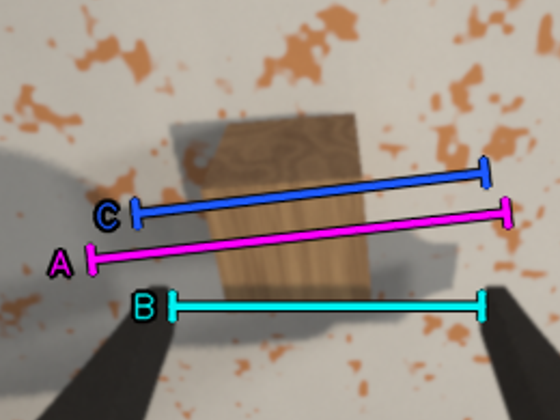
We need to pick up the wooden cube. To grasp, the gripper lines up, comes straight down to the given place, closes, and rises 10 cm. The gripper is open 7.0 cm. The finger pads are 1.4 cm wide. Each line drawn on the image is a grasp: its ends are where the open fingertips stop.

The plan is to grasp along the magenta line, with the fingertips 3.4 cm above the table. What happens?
The fingers miss it, and close on air.
